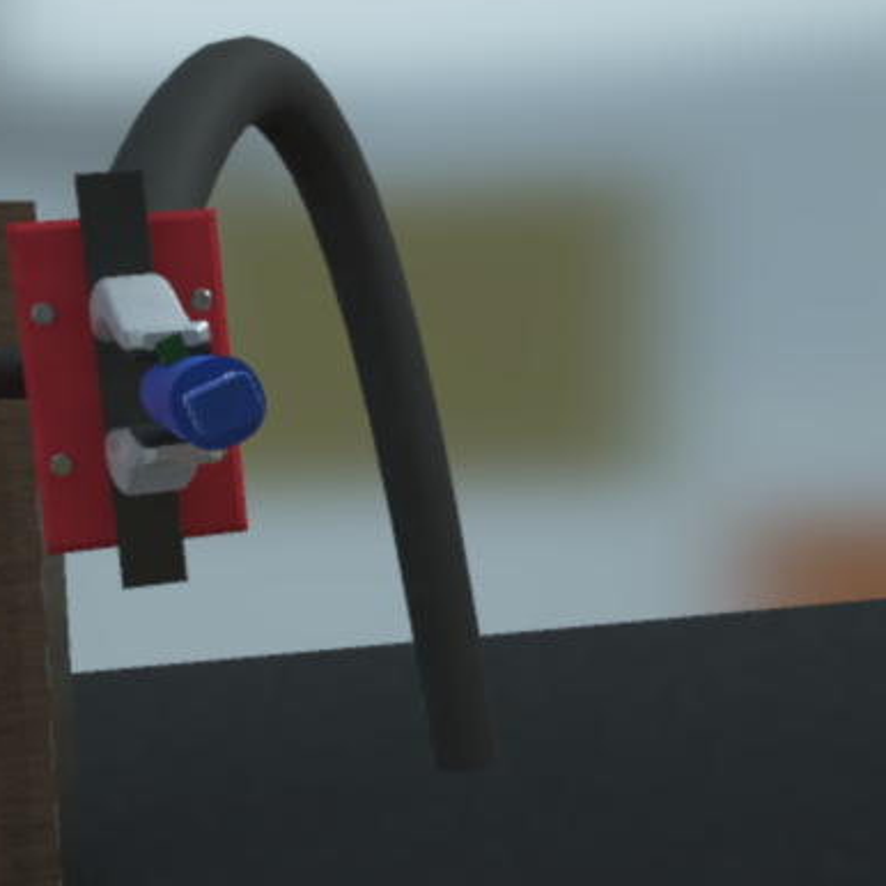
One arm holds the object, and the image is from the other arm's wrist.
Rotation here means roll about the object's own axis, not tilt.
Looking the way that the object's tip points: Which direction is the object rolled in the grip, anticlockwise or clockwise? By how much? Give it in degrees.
19° clockwise

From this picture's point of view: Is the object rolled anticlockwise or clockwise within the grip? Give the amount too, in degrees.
19° anticlockwise

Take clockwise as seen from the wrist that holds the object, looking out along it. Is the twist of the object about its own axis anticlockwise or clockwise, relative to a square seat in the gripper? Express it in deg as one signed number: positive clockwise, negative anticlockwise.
19

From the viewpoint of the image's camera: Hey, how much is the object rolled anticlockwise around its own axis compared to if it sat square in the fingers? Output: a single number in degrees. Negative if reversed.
19
